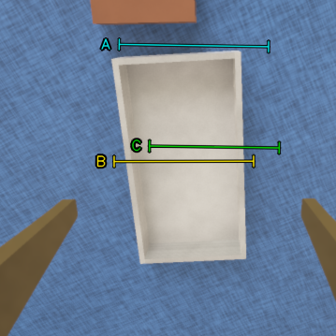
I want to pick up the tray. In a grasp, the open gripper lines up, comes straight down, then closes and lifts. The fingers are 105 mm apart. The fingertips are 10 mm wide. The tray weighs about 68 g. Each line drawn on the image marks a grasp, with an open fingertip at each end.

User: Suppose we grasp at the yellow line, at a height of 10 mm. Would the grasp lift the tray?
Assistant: Yes.
